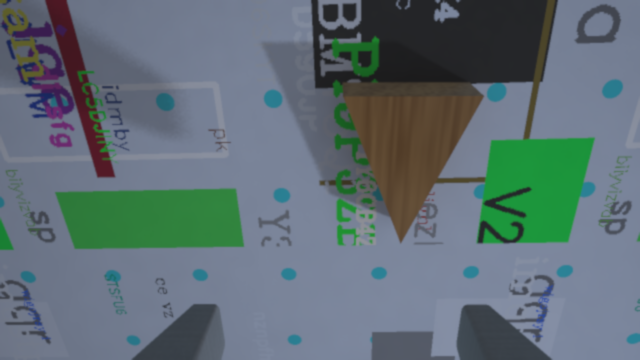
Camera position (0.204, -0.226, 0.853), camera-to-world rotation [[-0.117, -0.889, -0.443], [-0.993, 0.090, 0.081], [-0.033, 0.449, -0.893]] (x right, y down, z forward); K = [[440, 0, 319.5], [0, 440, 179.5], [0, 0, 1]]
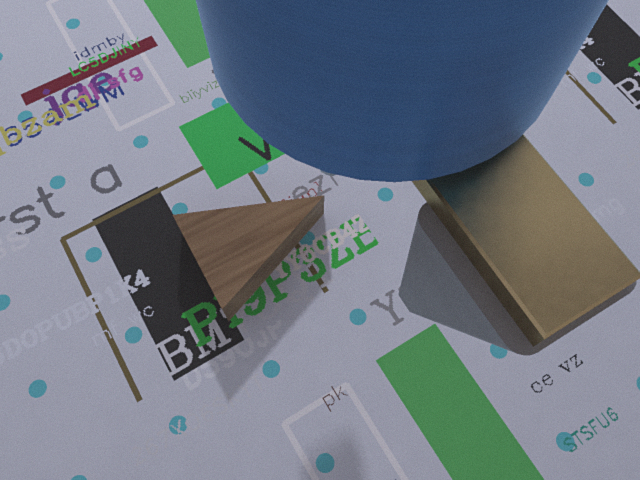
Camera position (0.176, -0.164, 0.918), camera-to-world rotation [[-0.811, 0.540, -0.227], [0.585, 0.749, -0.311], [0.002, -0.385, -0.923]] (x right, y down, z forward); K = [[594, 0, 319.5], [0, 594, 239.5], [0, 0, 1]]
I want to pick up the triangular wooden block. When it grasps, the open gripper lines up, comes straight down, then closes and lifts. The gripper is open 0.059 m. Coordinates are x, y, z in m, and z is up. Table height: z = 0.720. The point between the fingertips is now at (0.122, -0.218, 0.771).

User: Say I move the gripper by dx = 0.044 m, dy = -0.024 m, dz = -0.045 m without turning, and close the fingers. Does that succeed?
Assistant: Yes.

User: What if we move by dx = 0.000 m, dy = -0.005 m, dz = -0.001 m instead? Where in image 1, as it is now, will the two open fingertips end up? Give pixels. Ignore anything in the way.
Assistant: (241, 320) and (477, 321)

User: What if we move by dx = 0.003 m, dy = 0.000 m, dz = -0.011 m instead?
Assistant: (229, 284) and (448, 284)
